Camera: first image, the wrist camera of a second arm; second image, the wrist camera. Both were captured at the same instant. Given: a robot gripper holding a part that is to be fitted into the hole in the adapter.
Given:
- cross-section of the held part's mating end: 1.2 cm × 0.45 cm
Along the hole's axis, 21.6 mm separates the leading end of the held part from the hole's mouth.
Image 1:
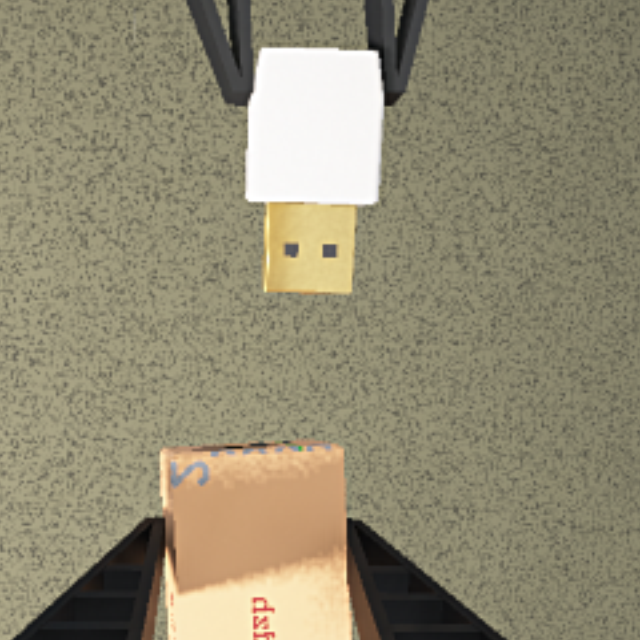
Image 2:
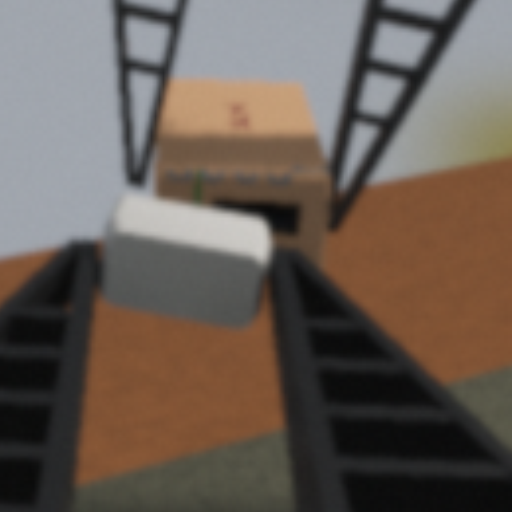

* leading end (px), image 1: (306, 291)
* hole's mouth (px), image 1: (235, 447)
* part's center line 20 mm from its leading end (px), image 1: (313, 141)
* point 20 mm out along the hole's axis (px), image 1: (228, 310)
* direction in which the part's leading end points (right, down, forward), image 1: [-0.03, 0.98, 0.22]
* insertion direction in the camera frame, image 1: [0.05, 1.00, 0.04]
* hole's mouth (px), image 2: (255, 217)
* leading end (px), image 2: (189, 223)
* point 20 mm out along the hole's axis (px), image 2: (264, 275)
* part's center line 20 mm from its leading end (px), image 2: (184, 257)
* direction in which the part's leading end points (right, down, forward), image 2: [0.06, -0.11, 0.99]
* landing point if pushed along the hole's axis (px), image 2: (188, 166)
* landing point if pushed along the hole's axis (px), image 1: (312, 446)

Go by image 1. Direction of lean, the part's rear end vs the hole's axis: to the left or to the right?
right

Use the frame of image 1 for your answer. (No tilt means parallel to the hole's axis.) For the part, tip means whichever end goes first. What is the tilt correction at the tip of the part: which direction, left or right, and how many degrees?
Right, 4.6°

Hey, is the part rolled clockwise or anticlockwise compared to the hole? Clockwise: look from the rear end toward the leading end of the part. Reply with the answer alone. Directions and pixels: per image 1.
clockwise

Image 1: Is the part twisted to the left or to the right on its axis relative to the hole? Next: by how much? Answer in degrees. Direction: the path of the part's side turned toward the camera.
7.5° left

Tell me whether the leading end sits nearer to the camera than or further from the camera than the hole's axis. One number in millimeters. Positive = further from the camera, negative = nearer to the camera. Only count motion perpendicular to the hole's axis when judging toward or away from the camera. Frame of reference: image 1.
-5

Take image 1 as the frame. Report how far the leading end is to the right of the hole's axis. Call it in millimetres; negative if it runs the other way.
11

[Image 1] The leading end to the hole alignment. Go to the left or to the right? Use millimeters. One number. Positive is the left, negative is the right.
11

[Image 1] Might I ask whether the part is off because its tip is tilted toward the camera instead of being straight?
No

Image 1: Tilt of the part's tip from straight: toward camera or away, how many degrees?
Away, 10.1°

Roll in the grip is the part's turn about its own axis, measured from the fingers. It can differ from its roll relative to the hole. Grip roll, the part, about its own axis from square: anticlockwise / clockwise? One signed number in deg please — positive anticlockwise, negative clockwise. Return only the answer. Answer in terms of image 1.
-7.9

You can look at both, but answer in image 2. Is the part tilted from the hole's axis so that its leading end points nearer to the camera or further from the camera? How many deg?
11.1° further

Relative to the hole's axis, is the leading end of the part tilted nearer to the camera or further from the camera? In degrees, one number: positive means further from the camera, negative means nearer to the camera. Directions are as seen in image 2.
11.1

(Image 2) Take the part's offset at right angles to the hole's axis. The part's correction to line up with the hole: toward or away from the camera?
Away

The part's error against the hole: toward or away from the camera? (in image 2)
Toward
